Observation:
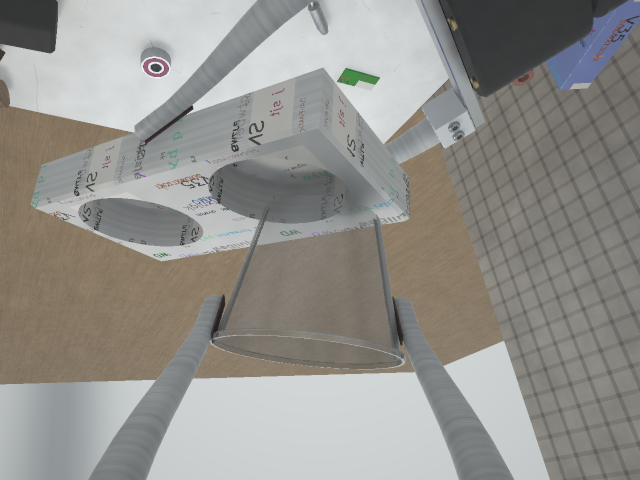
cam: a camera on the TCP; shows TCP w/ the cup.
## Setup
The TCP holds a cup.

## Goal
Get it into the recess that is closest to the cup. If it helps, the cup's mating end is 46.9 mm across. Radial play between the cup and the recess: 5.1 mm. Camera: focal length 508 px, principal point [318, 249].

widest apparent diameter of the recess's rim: 142 px
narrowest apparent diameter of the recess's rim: 64 px
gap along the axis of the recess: 10.4 mm
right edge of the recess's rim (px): [349, 200]
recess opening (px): [279, 195]
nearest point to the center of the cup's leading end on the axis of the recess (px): [277, 218]

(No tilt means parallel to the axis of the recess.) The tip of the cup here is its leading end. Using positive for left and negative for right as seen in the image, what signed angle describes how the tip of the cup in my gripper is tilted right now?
-2.7°
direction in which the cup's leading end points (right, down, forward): [0.10, -0.94, 0.34]
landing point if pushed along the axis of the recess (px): [322, 197]
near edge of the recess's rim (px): [279, 158]

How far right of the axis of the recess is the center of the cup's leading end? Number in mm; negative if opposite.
17.5
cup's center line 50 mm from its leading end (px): [308, 346]
